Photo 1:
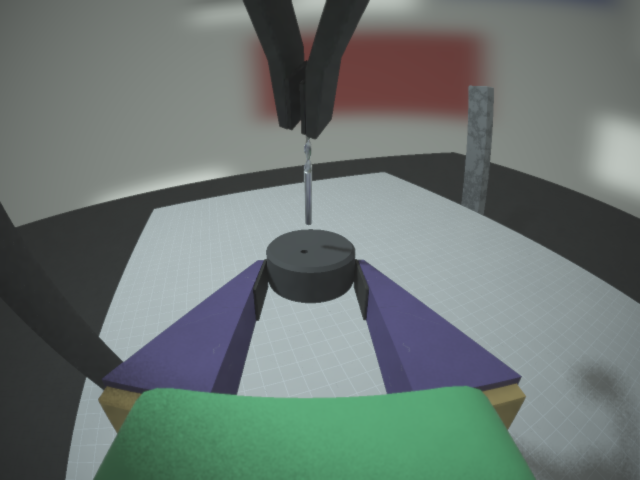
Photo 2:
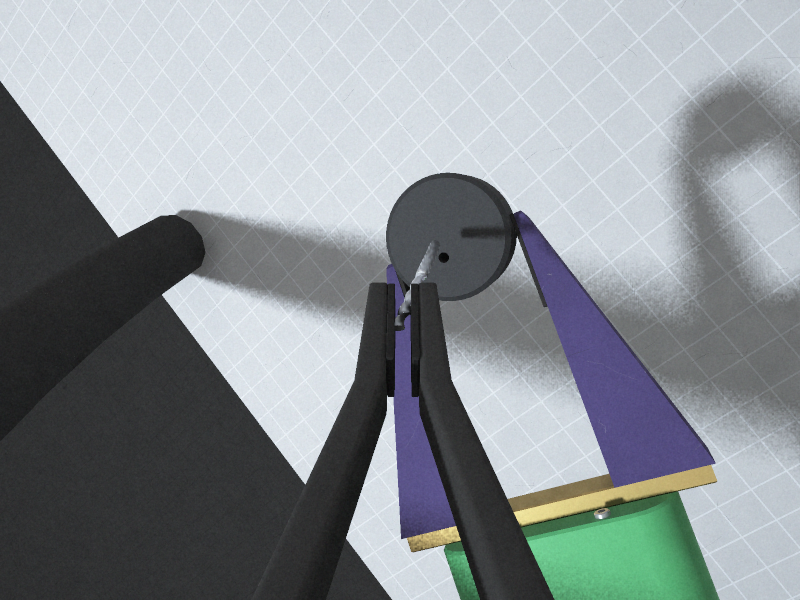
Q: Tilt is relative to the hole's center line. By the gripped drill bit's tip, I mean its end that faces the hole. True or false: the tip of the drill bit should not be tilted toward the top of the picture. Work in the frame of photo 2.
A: True
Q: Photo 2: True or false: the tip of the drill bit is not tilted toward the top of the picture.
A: False
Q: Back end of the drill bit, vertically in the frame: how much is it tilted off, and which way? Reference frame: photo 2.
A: 14.0°, down
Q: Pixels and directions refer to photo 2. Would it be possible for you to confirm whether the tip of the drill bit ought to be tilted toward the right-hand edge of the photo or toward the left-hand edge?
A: It ought to be tilted toward the right-hand edge.
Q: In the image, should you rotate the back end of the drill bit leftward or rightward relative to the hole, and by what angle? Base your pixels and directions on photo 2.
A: Leftward, 5.5°
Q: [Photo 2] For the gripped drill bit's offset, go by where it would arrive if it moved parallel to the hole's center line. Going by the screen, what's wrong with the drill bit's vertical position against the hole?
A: It's high
